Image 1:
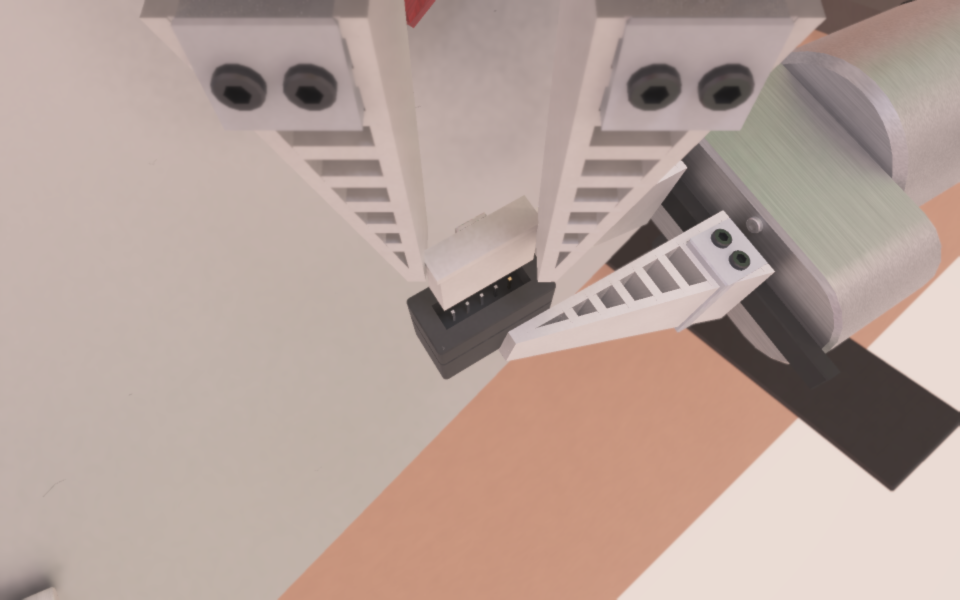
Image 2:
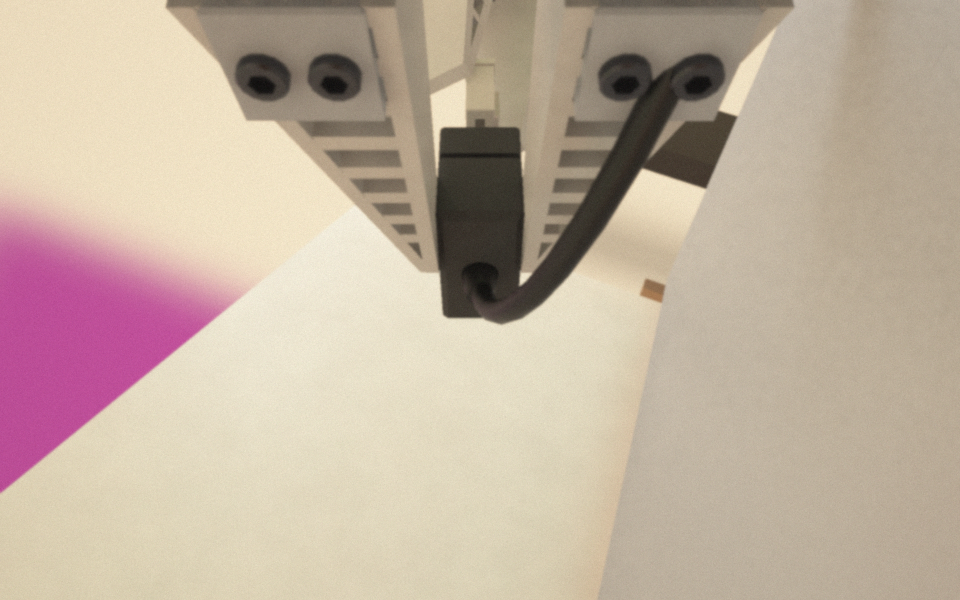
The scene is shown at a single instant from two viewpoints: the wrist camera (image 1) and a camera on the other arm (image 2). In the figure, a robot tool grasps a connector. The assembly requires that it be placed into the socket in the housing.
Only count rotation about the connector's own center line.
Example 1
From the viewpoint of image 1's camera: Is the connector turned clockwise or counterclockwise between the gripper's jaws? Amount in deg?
32° counterclockwise
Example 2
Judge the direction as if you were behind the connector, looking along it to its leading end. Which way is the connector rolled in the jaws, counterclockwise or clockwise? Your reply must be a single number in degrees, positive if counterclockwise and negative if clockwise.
32
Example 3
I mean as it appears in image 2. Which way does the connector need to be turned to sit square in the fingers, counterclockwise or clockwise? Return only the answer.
counterclockwise
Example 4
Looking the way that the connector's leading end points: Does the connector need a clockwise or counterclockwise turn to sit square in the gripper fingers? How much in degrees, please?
32° clockwise
